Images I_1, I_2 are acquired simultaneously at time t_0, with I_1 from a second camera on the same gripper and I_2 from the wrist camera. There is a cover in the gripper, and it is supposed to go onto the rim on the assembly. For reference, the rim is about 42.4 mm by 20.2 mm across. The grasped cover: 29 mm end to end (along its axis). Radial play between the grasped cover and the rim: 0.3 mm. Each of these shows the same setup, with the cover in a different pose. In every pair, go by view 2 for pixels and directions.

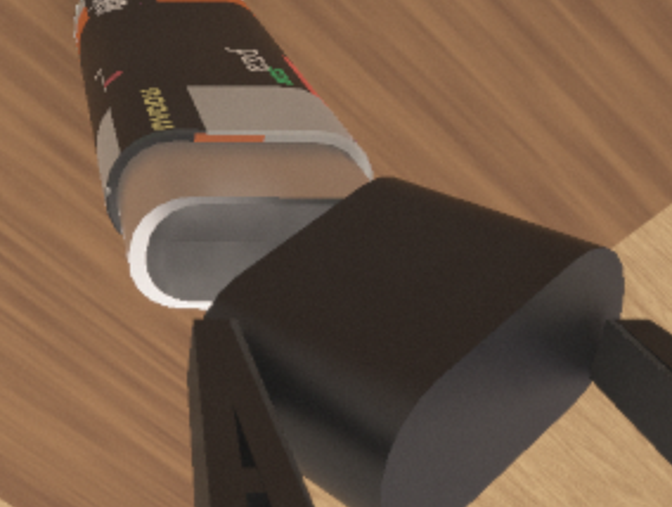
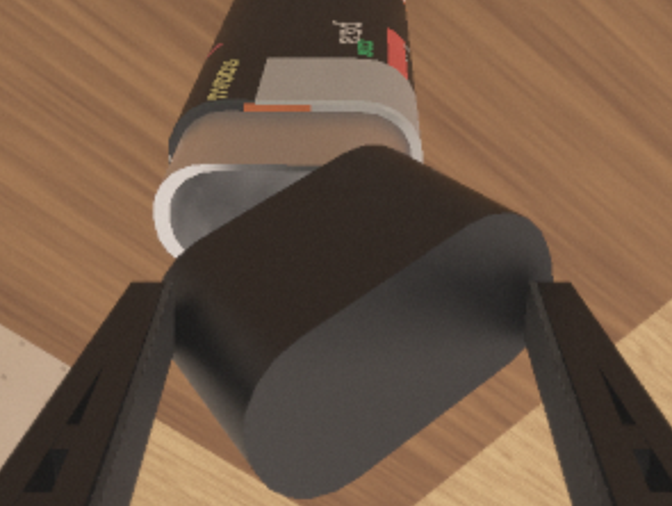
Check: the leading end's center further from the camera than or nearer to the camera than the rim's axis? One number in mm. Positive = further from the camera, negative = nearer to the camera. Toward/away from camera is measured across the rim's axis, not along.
-2
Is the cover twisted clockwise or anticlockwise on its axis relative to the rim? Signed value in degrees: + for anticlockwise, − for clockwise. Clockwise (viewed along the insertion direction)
18
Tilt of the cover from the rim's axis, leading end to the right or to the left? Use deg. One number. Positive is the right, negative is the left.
-31
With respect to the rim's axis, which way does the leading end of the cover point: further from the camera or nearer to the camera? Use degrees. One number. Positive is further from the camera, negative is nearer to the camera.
12
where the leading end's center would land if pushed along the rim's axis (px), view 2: [304, 213]
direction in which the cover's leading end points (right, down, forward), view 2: [-0.51, -0.29, 0.81]
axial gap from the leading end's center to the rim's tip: 13 mm

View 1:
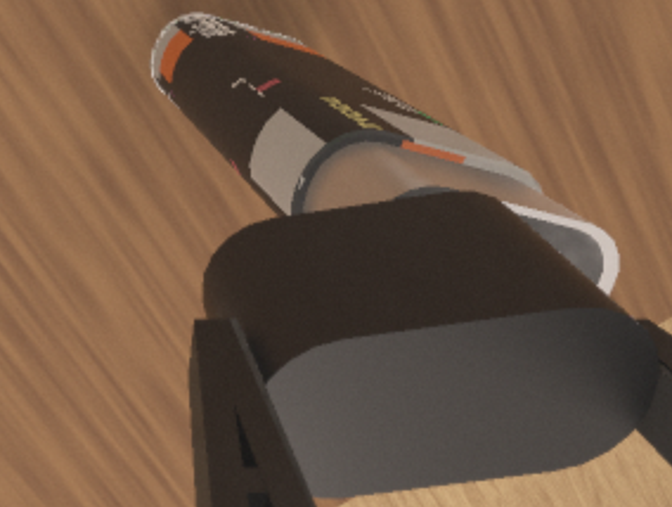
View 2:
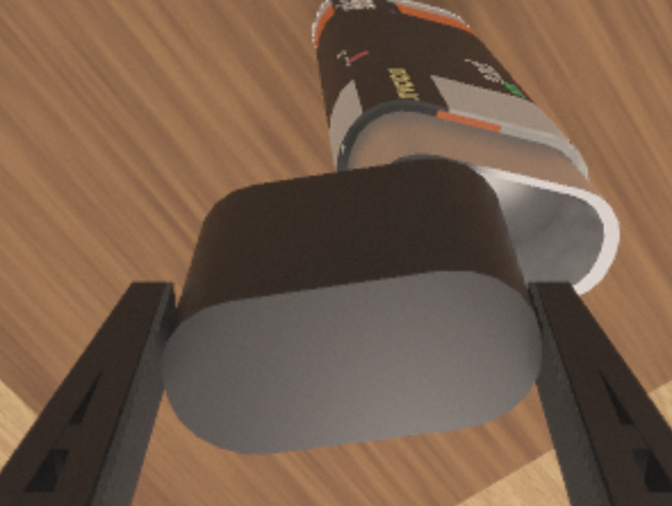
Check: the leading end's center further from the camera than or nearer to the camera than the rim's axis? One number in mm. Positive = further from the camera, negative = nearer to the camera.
-8
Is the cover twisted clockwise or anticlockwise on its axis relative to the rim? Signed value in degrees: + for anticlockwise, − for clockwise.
26
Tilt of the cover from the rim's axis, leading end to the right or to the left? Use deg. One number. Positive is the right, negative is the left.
6
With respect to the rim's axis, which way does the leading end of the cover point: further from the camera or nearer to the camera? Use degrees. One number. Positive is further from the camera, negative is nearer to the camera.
-2
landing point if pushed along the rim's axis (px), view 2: [348, 227]
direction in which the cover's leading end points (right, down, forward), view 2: [0.00, -0.42, 0.91]
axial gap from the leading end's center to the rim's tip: 4 mm

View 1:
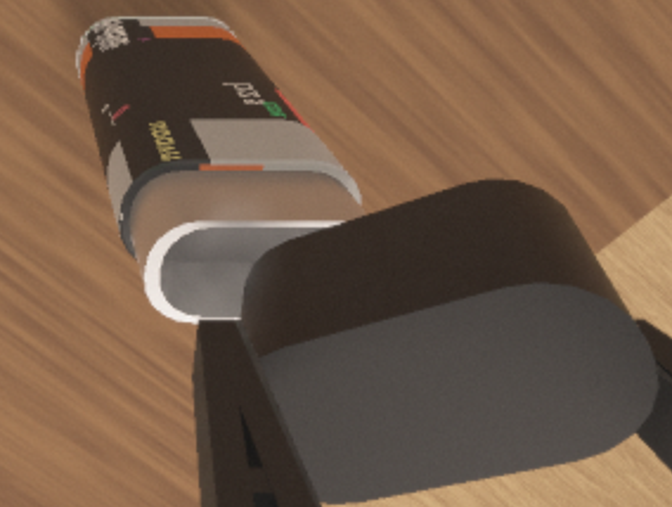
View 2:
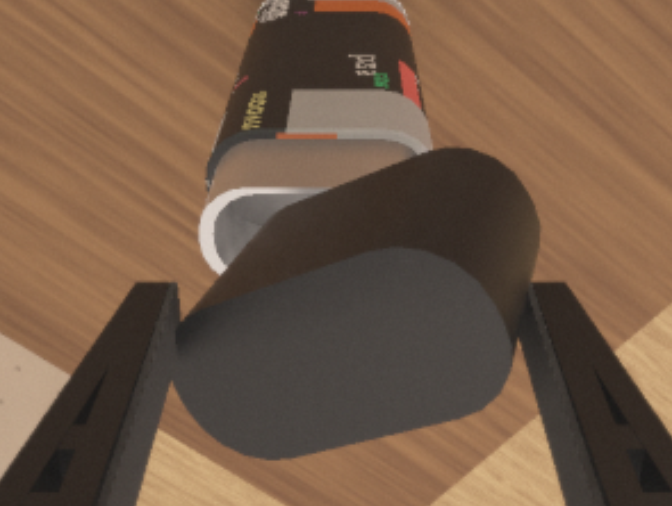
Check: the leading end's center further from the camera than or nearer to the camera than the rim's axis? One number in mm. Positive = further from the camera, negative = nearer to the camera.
-12
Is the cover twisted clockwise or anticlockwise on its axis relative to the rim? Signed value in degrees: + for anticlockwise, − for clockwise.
29
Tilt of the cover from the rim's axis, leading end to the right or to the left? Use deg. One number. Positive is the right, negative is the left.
17
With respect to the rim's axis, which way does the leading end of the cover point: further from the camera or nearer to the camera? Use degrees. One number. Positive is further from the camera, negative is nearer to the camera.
2
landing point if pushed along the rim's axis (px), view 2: [385, 176]
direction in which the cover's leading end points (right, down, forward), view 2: [0.30, -0.37, 0.88]
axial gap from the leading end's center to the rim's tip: 23 mm

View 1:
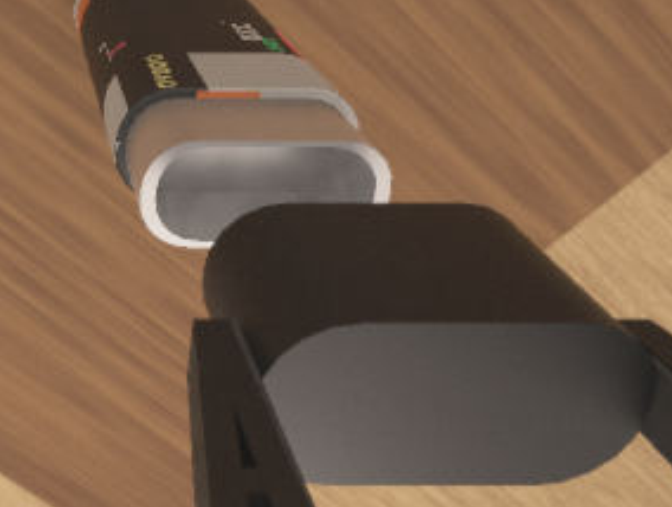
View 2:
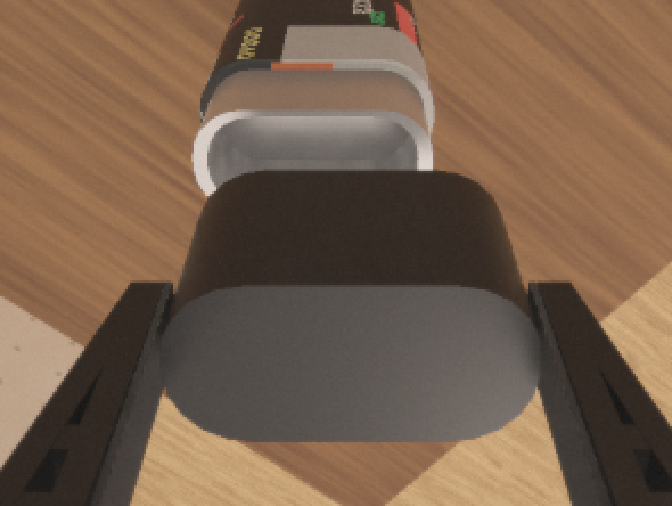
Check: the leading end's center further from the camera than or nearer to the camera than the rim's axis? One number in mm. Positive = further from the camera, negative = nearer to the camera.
-1
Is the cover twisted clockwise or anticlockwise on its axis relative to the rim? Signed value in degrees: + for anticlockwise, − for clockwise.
0
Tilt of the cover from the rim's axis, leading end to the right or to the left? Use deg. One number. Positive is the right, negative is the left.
0
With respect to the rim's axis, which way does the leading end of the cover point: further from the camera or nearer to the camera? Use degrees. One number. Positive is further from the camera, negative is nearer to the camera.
0
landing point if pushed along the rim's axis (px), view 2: [350, 160]
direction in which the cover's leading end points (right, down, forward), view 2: [0.00, -0.43, 0.90]
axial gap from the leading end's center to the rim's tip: 26 mm

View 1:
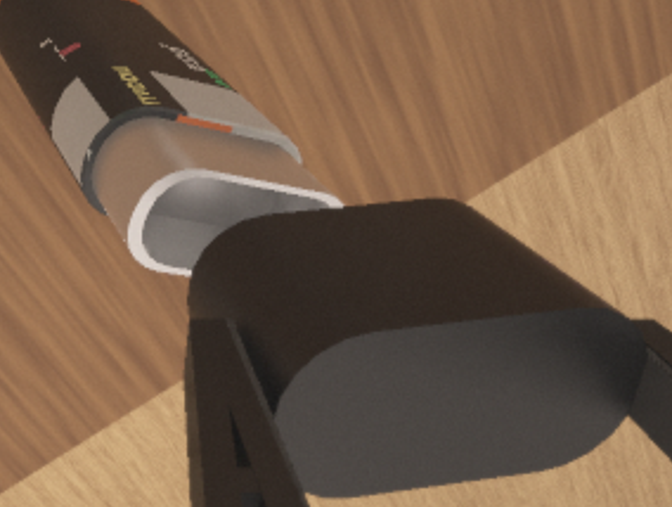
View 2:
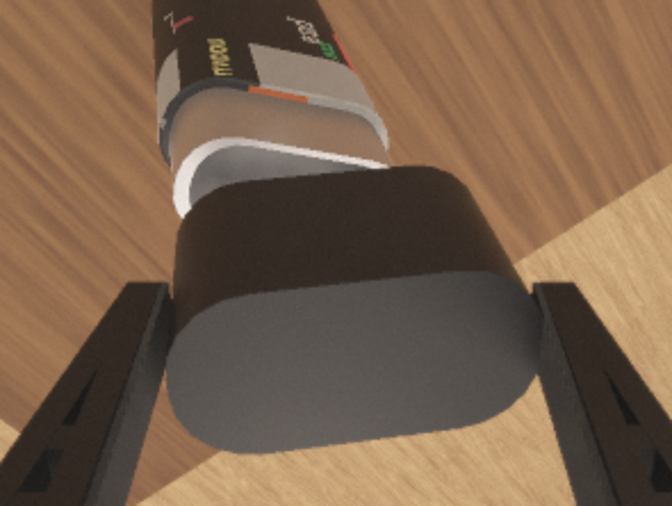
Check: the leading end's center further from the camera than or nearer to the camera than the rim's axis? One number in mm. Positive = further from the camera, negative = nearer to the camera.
-7
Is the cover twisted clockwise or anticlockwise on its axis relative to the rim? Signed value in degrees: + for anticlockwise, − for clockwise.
19
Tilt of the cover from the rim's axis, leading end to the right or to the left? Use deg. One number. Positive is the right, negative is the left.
3
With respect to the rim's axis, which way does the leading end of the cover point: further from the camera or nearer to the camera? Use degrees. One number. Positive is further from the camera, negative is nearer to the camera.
6
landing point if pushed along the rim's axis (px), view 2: [302, 158]
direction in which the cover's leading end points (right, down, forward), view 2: [-0.14, -0.40, 0.91]
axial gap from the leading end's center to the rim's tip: 26 mm

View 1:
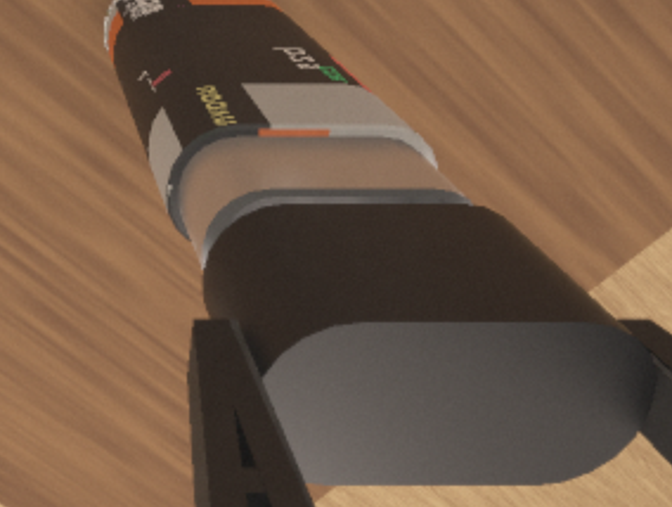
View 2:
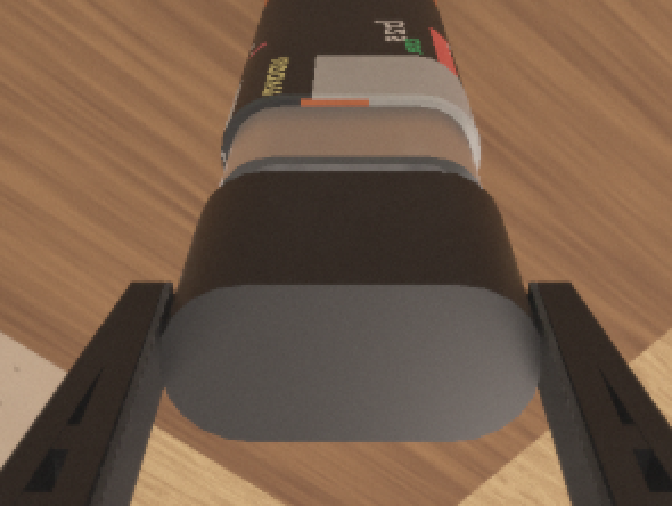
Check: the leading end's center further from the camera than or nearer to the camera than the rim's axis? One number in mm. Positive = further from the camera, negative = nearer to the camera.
0
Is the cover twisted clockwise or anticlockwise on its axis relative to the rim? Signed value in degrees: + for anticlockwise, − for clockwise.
0
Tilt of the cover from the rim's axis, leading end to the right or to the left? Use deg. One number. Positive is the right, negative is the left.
0
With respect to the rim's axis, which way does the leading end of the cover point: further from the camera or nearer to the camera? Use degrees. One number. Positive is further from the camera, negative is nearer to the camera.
0
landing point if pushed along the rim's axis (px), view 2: [350, 214]
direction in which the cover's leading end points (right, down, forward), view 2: [0.00, -0.42, 0.91]
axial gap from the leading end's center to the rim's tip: 8 mm
